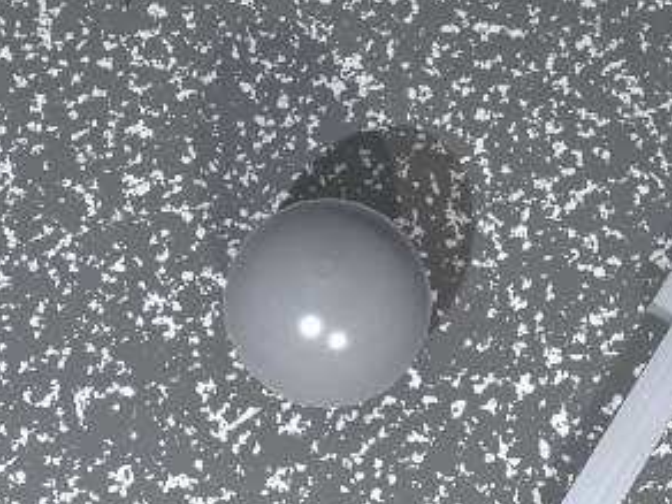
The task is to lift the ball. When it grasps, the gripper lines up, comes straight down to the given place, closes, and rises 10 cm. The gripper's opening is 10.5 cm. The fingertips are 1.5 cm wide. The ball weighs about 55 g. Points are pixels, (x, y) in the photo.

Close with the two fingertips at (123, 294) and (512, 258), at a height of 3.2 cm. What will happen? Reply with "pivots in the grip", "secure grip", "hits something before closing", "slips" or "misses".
secure grip
